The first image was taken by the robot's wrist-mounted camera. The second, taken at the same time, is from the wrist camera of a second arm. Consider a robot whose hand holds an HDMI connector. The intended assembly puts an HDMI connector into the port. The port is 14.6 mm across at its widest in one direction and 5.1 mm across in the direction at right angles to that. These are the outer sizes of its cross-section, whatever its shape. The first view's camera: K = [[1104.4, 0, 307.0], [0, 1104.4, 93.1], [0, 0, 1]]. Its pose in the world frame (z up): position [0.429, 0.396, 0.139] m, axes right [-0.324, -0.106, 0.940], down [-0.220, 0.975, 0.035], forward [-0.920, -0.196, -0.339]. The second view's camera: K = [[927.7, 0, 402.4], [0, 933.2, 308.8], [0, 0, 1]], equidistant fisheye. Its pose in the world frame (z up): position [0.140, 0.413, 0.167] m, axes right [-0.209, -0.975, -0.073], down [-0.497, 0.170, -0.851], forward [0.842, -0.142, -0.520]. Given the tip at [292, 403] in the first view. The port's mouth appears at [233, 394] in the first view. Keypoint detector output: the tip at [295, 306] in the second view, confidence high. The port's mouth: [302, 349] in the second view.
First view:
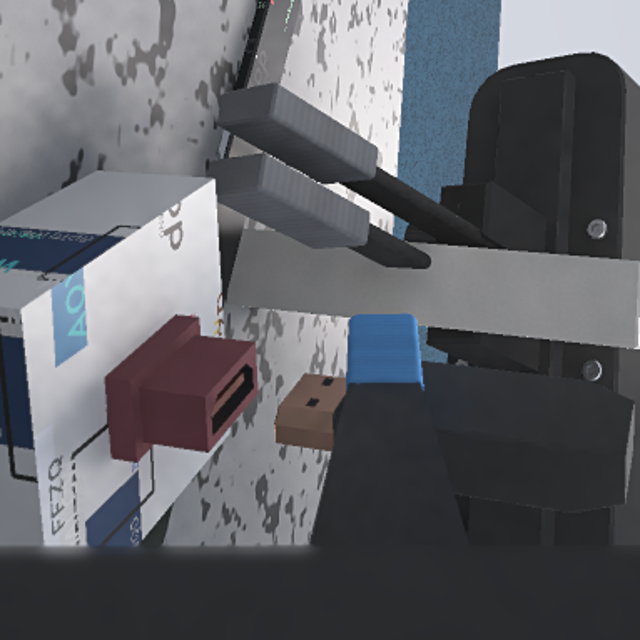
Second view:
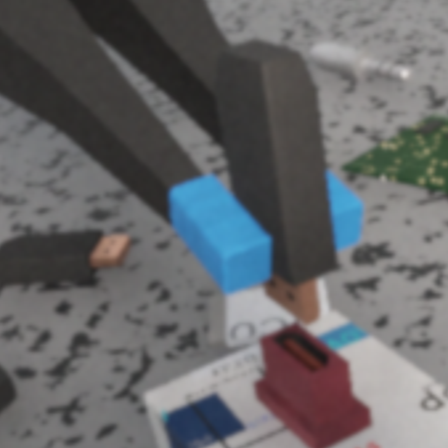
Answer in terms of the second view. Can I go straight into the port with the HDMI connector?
Yes. It's lined up and straight, so push it straight in.
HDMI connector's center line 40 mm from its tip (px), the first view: [586, 444]
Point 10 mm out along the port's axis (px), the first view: [299, 404]
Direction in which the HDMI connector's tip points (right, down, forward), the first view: [-0.94, -0.04, 0.34]
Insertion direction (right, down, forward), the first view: [-0.94, -0.03, 0.34]
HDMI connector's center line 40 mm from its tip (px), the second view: [263, 83]
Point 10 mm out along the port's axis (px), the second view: [295, 301]
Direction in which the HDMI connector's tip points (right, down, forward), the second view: [0.07, 0.85, 0.52]
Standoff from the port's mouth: 8.9 mm
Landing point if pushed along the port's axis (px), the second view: [302, 349]
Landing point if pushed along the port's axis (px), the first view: [233, 394]
